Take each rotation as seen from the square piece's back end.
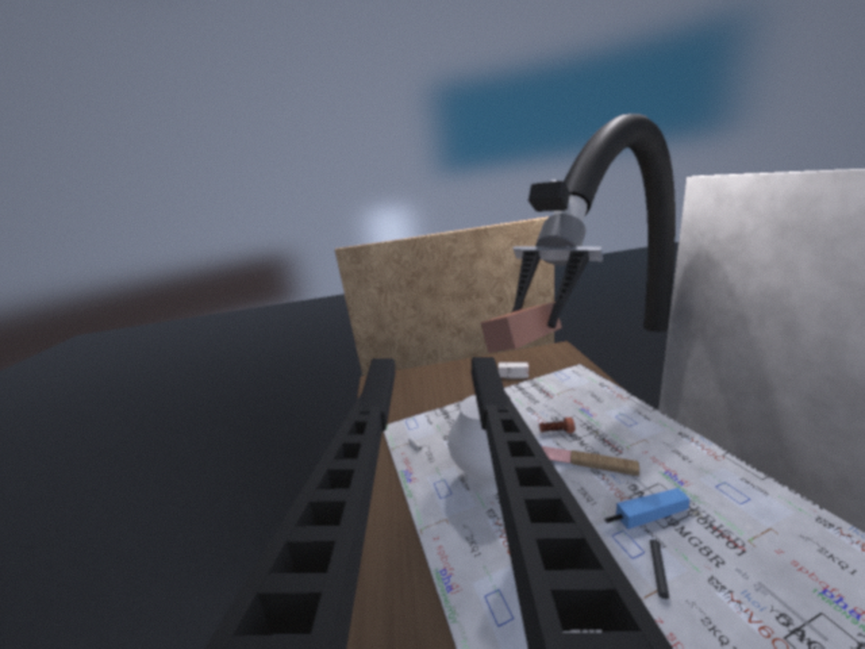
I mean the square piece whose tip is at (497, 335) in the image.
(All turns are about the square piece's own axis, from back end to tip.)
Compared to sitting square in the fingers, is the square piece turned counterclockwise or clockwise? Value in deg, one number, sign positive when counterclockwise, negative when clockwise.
-18.9

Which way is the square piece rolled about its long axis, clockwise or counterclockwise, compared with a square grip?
clockwise
